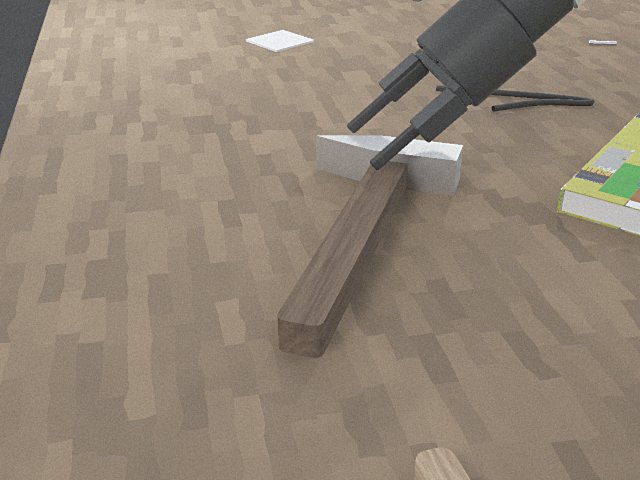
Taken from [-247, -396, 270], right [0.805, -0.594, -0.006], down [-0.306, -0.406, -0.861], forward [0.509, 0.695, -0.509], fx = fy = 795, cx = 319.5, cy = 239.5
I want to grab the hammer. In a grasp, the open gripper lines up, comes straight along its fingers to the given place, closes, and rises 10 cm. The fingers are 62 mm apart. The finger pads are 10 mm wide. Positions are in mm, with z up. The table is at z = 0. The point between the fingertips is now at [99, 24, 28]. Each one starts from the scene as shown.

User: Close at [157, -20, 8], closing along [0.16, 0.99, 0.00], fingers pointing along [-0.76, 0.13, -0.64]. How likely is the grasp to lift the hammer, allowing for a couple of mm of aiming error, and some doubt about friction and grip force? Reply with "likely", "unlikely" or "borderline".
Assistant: unlikely

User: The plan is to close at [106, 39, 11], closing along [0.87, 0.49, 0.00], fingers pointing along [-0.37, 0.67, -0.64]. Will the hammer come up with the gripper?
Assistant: Yes.
